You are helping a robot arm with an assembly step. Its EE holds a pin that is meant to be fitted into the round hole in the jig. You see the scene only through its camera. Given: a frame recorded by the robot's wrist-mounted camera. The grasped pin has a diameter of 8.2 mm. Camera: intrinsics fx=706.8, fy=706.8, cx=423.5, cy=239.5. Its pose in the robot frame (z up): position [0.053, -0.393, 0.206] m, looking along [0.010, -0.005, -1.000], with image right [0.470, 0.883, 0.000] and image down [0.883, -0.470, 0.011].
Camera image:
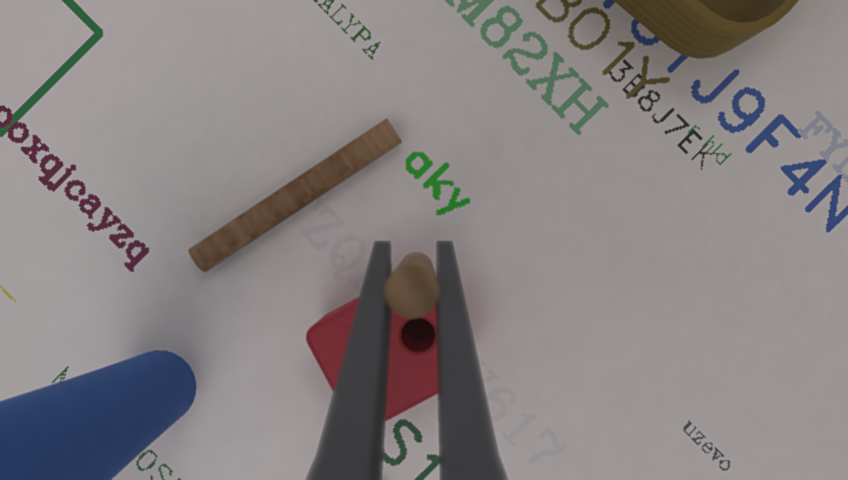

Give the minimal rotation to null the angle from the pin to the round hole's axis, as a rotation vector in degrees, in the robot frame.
[0, 0, 0]
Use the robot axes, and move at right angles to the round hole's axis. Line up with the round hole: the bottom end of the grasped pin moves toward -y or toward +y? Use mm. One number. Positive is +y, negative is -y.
-7.9
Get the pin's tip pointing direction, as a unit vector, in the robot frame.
[0.00, 0.00, -1.00]
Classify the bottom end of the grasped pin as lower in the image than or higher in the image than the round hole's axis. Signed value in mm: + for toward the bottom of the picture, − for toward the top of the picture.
-17.4
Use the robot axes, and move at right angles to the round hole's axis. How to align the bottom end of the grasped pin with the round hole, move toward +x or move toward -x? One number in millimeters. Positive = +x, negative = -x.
15.5
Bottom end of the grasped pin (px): (416, 268)
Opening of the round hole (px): (418, 335)
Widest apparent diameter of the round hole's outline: 35 px
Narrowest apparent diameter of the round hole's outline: 34 px
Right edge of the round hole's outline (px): (435, 335)
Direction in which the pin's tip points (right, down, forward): [0.00, -0.01, 1.00]
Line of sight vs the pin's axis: 3°
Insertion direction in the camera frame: [0.00, -0.01, 1.00]
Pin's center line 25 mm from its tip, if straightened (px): (415, 274)
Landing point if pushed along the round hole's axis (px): (416, 267)
